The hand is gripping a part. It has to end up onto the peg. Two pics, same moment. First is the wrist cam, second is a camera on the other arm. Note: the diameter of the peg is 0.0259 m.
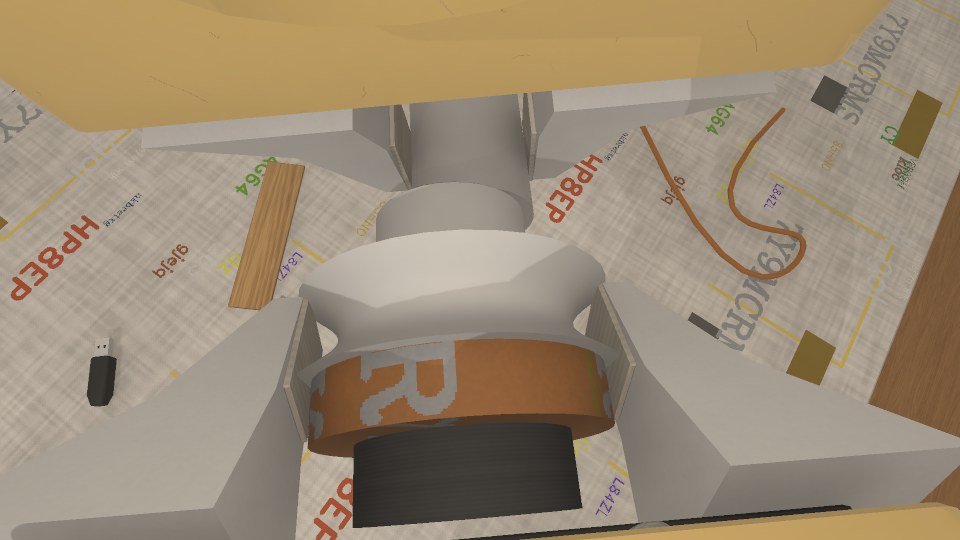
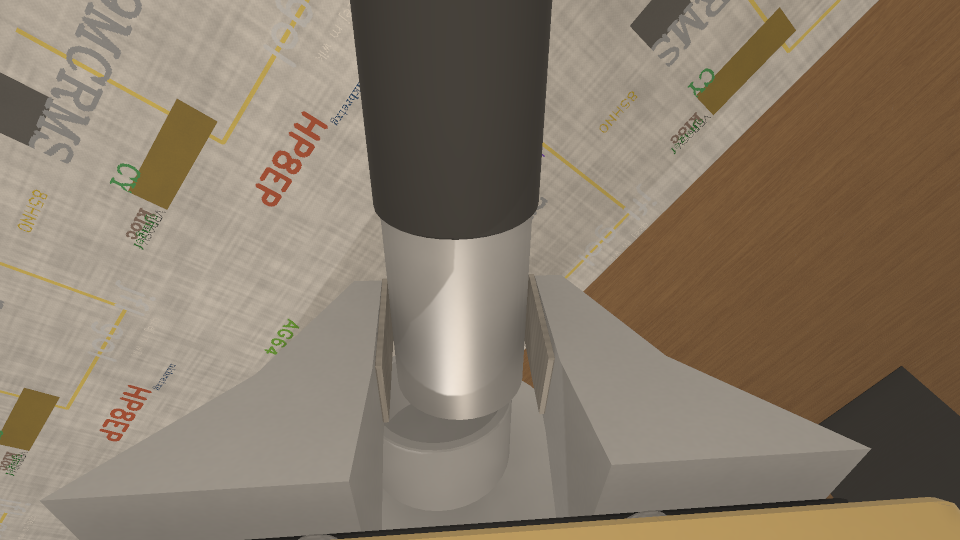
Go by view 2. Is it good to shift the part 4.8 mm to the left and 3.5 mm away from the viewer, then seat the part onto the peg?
No. That move goes the wrong way. Shift the part 4.8 mm to the right and 3.5 mm away from the viewer. Then push it straight on.

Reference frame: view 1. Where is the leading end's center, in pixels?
(450, 221)

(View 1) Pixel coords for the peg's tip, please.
(473, 221)

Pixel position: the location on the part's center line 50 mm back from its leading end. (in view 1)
(466, 478)

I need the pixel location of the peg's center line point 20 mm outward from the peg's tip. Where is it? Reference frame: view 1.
(481, 308)

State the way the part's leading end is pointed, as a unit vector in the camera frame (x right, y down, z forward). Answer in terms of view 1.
[-0.08, -0.91, 0.41]

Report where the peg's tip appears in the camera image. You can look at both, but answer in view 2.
(460, 372)

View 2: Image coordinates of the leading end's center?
(437, 390)

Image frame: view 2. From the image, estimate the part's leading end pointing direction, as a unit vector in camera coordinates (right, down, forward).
[0.00, -0.85, -0.53]

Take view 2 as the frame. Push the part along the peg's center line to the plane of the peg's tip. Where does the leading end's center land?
(437, 385)

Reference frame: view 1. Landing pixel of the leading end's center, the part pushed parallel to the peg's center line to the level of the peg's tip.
(449, 215)
